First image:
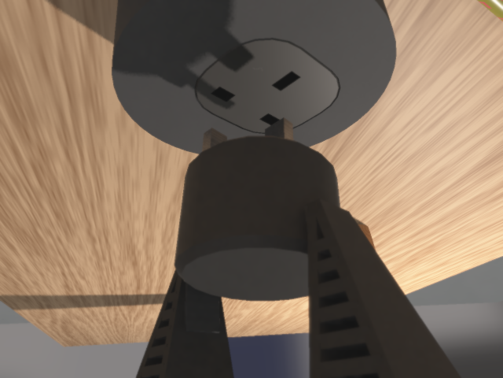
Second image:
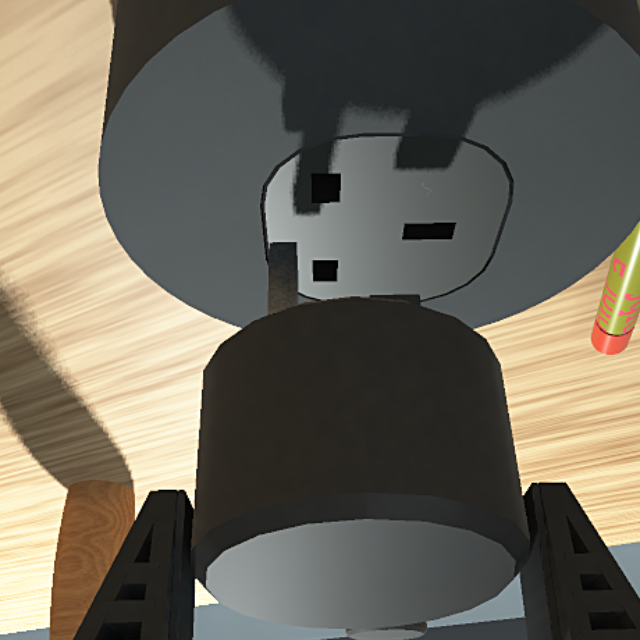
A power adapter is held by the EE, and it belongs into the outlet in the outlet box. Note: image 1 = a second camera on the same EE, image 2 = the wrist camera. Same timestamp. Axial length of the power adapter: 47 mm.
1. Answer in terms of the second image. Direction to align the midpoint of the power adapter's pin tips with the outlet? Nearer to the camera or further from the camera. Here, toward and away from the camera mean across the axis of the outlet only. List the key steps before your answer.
The second image: tip at [346, 301], outlet at [383, 232]
The first image: tip at [261, 136], outlet at [268, 93]
Let g be the gap along the axis, d the offset away from the second image's camera, and s the offset to the right in the second image
s ≈ -6.5 mm
In the second image it looks 10.3 mm out along the axis: 0.8 g + 0.6 d + 0.02 s = 10.3
In the first image it looks -4.0 mm across the axis (right is positive): 0.69 d + 0.73 s = -4.0
Solving: g = 12.2 mm, d = 1.1 mm
Answer: nearer
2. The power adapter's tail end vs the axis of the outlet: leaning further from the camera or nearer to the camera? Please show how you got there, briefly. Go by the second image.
If it were straight, the power adapter would be seen about 58° from end-on
It's seen about 50° from end-on
Its tail end leans 58 - 50 = 8° nearer to the camera, so its tip points further from the camera
Answer: nearer
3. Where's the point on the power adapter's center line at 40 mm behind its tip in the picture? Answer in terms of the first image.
[260, 253]
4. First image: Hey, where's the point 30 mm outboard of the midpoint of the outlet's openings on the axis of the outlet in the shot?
[278, 176]
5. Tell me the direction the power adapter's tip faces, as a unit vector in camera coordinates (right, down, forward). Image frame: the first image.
[0.01, -0.84, 0.54]
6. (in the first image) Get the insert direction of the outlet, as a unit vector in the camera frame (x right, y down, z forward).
[-0.08, -0.89, 0.45]
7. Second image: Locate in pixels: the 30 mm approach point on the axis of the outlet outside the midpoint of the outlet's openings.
[393, 397]
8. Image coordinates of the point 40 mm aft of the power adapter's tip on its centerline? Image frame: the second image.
[357, 533]
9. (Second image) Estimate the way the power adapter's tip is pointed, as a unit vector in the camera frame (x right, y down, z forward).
[-0.02, -0.85, 0.52]
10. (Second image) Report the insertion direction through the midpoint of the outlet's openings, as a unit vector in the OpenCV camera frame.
[-0.02, -0.91, 0.40]
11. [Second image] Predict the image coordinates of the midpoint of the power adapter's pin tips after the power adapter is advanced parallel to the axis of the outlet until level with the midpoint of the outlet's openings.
[344, 238]
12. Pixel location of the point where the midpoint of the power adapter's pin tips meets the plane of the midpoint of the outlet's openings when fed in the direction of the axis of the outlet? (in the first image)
[257, 105]
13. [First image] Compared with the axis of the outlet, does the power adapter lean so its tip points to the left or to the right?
right
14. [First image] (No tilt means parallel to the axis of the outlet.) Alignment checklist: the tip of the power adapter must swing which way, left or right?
left
